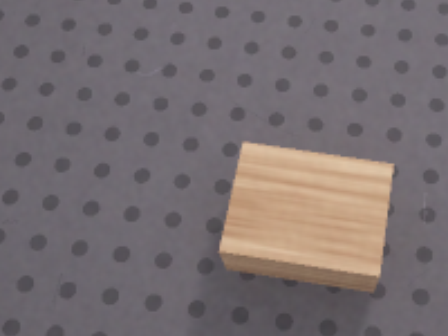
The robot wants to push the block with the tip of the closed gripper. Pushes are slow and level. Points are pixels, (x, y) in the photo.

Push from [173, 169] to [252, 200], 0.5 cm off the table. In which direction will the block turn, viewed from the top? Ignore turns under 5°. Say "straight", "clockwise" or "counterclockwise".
straight
